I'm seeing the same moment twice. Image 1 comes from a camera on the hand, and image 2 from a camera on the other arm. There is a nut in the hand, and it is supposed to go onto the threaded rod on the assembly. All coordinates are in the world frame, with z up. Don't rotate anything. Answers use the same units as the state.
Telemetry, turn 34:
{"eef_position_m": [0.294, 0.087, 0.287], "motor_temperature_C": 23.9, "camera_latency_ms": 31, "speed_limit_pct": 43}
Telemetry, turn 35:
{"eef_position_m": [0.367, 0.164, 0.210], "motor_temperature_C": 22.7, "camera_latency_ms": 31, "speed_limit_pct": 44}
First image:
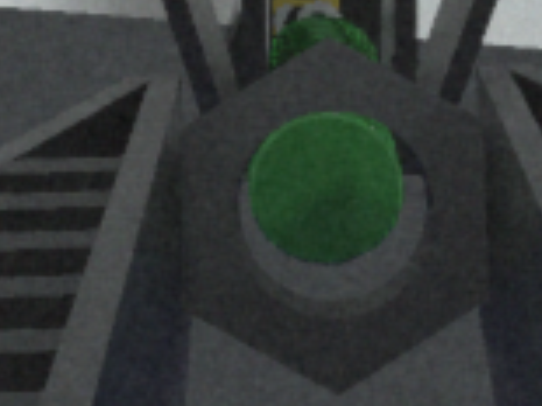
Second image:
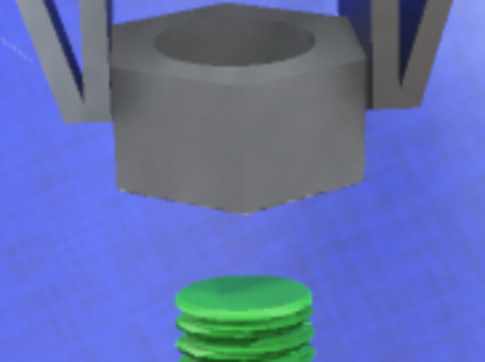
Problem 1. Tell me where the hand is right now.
[0.367, 0.164, 0.210]
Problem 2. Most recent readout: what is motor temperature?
22.7 C
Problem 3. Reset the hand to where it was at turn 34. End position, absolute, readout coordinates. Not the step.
[0.294, 0.087, 0.287]
